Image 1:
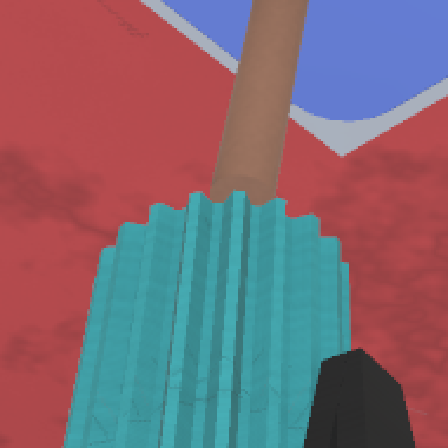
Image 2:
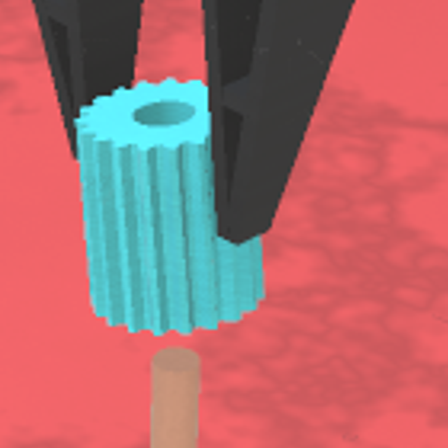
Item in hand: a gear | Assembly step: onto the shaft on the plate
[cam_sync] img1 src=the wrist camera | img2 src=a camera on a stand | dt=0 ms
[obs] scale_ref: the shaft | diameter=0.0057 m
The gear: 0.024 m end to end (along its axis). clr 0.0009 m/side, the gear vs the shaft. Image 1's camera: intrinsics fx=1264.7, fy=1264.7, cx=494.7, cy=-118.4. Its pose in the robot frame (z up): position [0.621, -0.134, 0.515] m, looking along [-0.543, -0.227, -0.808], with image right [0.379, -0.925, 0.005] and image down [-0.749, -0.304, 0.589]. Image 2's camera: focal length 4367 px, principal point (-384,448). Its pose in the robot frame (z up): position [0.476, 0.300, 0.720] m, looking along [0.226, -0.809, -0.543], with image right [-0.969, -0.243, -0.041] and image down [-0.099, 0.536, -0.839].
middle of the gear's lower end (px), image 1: (224,279)
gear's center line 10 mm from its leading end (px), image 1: (216,383)
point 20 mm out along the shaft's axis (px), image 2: (181,215)

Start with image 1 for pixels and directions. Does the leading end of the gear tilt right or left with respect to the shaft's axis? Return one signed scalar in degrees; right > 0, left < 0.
-5

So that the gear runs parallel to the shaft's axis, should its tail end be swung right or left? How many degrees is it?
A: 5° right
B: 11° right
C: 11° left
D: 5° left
D
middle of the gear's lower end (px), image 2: (177,297)
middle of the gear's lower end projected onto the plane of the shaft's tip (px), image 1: (241,195)
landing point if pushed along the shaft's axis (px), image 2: (175,360)

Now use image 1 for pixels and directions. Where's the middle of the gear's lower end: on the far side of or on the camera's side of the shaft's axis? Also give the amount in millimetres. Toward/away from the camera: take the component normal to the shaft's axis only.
camera's side, 0.1 mm
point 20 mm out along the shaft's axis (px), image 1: (200,404)

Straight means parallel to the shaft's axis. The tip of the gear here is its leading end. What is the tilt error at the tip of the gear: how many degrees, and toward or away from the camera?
5° away from the camera

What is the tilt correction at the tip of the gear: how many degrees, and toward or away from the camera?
5° toward the camera
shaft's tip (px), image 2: (176,359)
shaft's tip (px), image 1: (241,196)
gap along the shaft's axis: 8.8 mm
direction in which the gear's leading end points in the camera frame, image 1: [-0.12, -0.53, 0.84]
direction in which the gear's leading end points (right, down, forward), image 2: [0.13, 0.88, 0.45]

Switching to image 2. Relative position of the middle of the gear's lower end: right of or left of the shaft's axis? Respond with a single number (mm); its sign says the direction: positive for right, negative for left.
-0.1
